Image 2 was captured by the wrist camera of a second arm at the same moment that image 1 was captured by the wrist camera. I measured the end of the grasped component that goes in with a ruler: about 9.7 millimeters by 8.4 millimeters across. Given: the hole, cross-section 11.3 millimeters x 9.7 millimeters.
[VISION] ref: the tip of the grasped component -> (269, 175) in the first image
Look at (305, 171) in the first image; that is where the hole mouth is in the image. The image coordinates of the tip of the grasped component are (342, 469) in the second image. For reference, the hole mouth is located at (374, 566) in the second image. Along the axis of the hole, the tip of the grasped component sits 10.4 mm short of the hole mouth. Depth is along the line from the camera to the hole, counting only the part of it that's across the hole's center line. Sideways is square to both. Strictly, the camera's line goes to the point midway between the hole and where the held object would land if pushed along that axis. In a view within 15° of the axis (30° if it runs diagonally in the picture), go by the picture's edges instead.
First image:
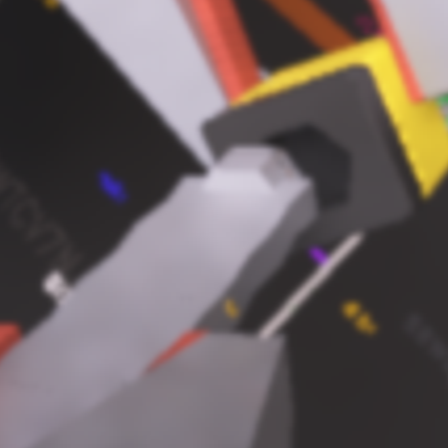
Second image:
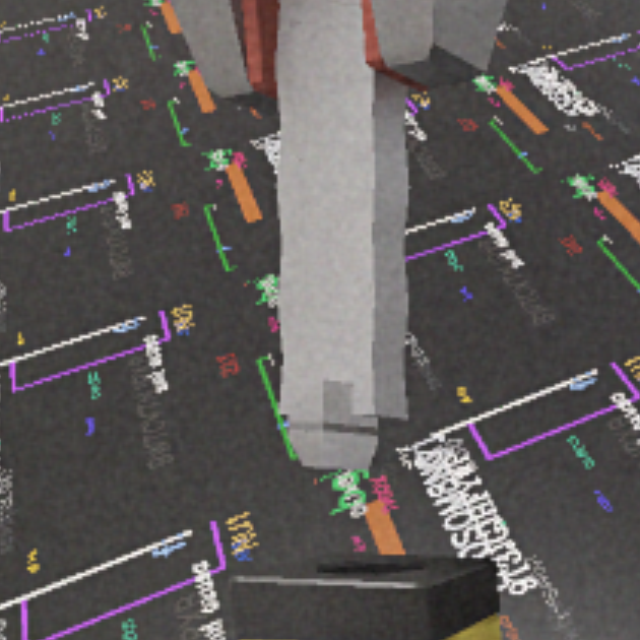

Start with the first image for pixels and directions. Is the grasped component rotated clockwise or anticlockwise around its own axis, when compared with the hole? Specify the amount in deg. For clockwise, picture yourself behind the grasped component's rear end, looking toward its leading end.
Clockwise, 20°

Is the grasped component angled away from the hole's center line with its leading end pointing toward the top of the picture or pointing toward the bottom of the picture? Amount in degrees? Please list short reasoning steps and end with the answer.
Leading end at (269, 175)
30 mm back along its center line: (146, 317)
If it were straight, that would be at (135, 286)
The difference has a component of 31.8 px toward the bottom of the picture
At about 10.9 px/mm, that's 31.8 / 10.9 = 2.9 mm
Its rear end leans asin(2.9 / 30) = 6° that way, so its leading end points toward the top of the picture
So: Up, 6°

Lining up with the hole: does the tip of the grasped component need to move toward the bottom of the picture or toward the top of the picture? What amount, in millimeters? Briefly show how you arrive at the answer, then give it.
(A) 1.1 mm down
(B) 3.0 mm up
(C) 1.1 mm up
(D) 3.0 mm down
Leading end at (269, 175), hole at (305, 171)
Gap along the axis ≈ 10.4 mm
Pushed straight in, it lands at (303, 146)
Its miss has a component of 24.7 px toward the top of the picture
Scale that way ≈ 8.22 px/mm
Offset = 24.7 / 8.22 = 3.0 mm
So: D

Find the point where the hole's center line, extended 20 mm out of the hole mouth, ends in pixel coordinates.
(237, 232)

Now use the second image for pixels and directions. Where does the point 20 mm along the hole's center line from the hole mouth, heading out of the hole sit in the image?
(361, 375)

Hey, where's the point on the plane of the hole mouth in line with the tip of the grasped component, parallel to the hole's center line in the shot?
(350, 570)

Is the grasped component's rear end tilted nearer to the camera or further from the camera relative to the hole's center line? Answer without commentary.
Further

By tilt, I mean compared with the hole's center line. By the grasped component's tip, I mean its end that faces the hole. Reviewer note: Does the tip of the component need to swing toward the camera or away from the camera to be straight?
The tip needs to swing 4° away from the camera.
